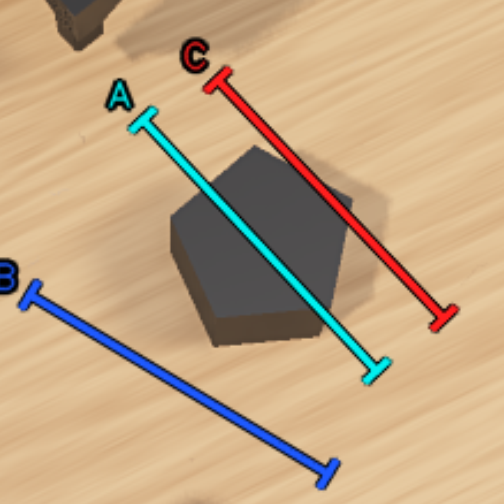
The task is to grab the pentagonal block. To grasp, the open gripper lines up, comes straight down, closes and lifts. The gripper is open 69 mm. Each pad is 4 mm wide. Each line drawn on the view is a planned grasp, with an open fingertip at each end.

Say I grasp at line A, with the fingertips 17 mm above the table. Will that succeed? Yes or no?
Yes
